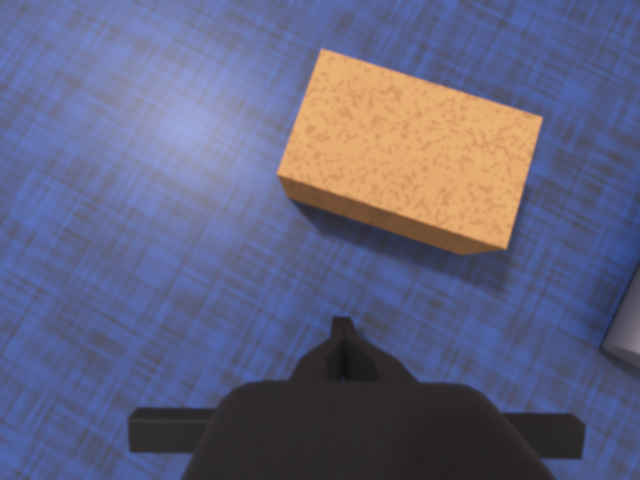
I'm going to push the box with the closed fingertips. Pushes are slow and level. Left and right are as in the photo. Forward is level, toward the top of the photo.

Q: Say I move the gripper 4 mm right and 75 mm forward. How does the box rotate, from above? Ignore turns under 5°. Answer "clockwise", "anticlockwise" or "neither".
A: clockwise

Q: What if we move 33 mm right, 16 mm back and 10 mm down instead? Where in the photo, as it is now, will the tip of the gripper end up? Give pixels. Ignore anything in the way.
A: (406, 365)

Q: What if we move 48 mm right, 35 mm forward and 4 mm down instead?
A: (436, 262)

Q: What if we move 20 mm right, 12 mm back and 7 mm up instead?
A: (387, 366)

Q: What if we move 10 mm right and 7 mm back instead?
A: (362, 351)

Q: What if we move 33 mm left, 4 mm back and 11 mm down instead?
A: (274, 339)
